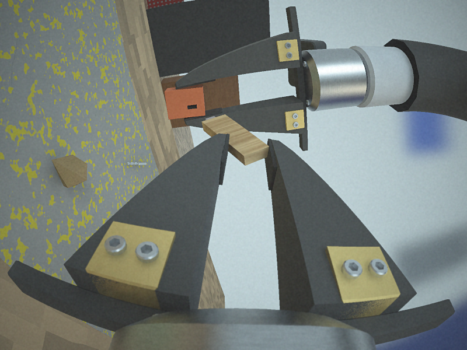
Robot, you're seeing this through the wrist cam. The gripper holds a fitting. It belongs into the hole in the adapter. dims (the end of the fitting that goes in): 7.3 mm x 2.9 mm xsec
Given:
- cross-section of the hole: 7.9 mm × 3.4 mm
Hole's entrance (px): (192, 106)
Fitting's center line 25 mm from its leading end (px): (223, 129)
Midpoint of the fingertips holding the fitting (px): (247, 146)
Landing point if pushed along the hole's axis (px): (209, 111)
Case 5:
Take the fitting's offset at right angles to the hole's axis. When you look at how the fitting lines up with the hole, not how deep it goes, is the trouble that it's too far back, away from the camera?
Yes
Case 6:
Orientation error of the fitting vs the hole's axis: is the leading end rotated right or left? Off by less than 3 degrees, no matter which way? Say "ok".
Left
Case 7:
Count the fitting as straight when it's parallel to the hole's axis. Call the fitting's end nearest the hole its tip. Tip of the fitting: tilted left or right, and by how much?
Left by 20°
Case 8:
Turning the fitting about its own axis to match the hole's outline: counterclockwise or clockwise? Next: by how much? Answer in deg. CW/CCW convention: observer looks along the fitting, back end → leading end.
Hard to tell from this view: somewhere between 13 degrees clockwise and 15 degrees counterclockwise. I'd look again from closer, or from another side.
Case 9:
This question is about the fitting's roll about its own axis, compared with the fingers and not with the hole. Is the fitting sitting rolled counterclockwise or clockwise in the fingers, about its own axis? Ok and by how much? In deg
Unclear from this view: probably between 11 degrees counterclockwise and 39 degrees counterclockwise. I'd look again from closer, or from another side.
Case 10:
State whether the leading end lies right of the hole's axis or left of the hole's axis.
Right
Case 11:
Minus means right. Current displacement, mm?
-15 mm
